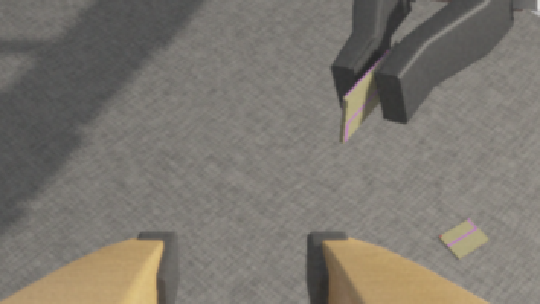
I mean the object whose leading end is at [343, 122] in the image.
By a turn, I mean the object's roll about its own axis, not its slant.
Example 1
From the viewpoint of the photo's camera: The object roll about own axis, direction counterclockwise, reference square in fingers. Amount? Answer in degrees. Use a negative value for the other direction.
-17
